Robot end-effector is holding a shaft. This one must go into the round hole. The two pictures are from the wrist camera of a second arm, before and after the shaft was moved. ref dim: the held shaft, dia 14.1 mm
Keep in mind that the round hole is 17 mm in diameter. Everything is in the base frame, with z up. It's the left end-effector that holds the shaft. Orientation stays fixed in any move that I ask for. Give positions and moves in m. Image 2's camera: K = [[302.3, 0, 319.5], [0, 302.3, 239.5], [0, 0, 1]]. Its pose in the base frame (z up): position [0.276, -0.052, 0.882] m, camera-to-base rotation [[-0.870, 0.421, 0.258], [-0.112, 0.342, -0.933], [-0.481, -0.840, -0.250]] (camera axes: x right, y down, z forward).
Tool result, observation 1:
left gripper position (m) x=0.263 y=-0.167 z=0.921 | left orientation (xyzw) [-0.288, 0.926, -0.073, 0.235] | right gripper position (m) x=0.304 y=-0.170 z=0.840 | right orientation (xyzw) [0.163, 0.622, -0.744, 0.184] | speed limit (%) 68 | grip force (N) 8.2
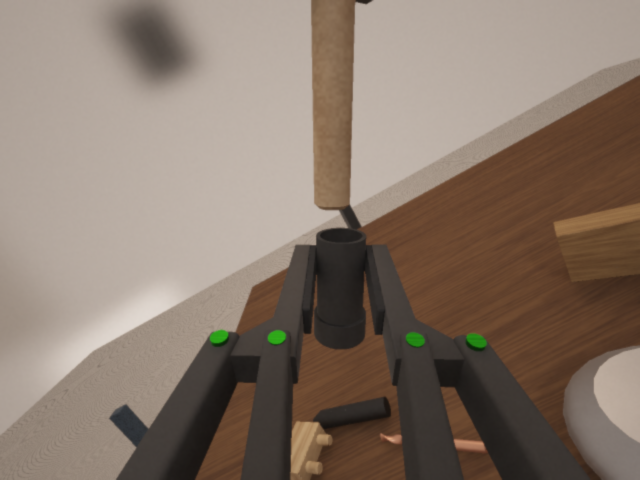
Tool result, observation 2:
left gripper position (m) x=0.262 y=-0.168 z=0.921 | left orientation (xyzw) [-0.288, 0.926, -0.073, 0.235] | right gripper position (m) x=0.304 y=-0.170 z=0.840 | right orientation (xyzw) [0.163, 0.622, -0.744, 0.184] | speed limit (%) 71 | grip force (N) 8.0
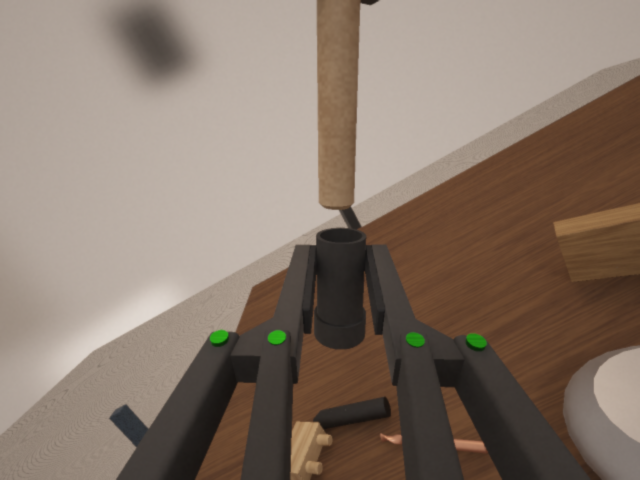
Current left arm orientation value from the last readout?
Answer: [-0.288, 0.926, -0.073, 0.235]
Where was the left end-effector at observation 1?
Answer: x=0.263 y=-0.167 z=0.921
